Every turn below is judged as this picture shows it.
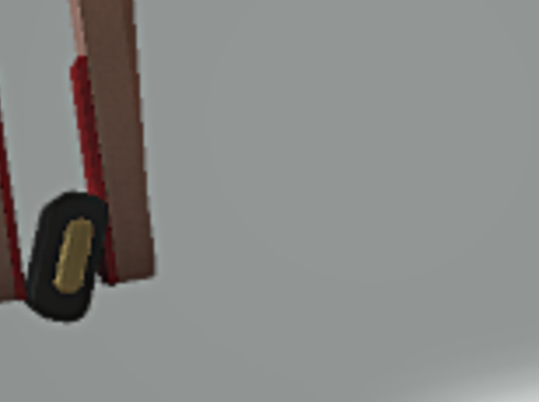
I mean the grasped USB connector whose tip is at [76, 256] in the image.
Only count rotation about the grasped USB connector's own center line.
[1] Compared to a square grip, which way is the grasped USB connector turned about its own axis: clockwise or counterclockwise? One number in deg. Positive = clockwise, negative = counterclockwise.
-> 20
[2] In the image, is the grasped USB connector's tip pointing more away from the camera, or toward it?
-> Toward
